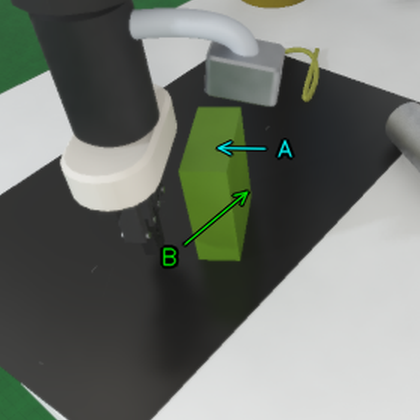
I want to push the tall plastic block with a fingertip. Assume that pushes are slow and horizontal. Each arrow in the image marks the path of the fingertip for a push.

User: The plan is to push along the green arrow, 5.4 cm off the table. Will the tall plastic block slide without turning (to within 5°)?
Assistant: No.
